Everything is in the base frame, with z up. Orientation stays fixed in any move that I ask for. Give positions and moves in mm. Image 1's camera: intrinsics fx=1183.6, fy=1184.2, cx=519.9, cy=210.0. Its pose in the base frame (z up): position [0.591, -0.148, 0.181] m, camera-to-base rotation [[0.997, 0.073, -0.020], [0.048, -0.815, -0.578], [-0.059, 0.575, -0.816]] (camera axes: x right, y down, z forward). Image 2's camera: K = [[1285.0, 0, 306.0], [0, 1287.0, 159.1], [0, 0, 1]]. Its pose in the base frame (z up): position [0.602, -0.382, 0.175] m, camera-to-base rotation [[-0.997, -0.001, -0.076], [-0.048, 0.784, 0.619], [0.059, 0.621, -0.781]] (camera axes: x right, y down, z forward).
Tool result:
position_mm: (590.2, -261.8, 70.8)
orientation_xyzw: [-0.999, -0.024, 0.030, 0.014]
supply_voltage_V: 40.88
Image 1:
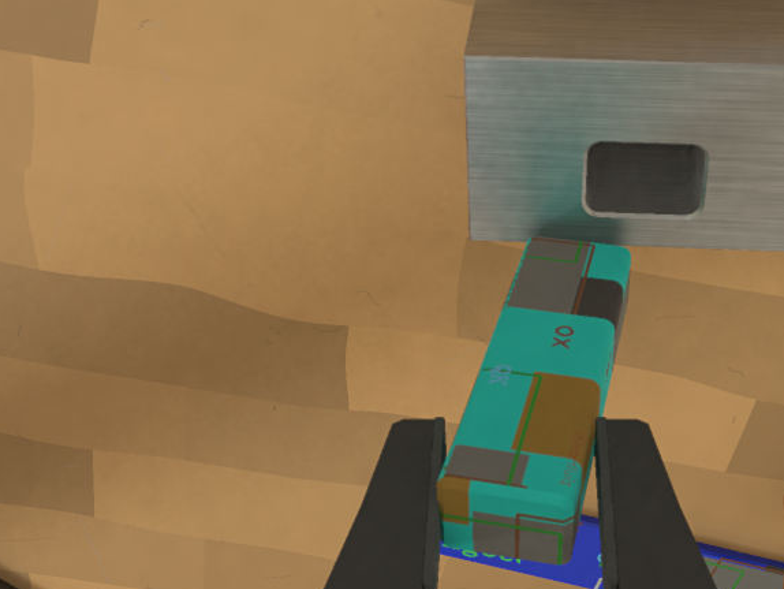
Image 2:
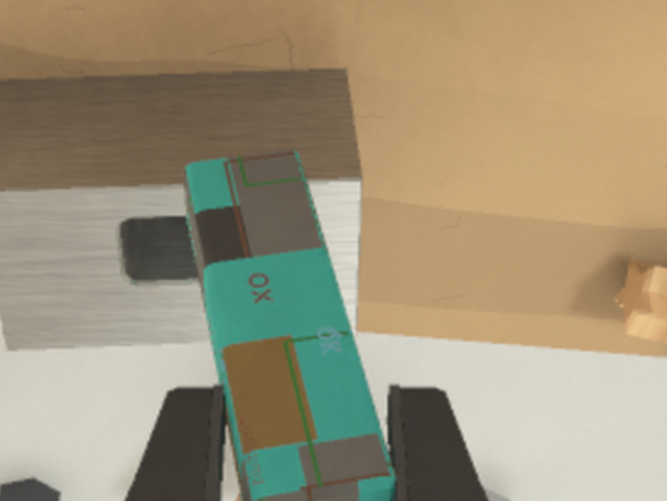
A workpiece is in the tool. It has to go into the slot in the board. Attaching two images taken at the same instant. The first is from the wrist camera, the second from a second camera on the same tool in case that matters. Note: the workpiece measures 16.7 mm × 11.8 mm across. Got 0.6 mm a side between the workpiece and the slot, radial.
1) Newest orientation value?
[-0.999, -0.024, 0.030, 0.014]

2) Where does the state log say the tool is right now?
(590.2, -261.8, 70.8)
